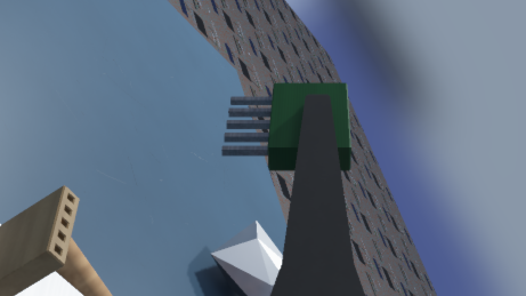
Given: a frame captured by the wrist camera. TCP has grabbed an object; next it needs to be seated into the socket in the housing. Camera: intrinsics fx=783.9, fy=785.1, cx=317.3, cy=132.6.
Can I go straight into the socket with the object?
No. Tilt the object's rear end 31.7 degrees up in the image and 8.7 degrees closer to the camera, pivoting on its leading end. Shift the object 6.1 mm farther from the camera. Then push it straight in.
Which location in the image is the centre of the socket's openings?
(65, 222)
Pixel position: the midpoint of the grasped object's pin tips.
(226, 124)
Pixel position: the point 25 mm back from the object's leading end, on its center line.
(337, 124)
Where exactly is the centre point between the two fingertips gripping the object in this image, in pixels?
(317, 114)
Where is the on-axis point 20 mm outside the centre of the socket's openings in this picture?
(129, 182)
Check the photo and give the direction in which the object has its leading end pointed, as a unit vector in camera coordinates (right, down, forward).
[-1.00, 0.00, 0.00]
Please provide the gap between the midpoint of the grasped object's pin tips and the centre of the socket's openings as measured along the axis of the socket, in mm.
50.0 mm
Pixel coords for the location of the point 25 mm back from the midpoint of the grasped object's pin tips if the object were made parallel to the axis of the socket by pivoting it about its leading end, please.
(320, 66)
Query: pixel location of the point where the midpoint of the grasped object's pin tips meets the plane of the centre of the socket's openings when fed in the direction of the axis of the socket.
(54, 231)
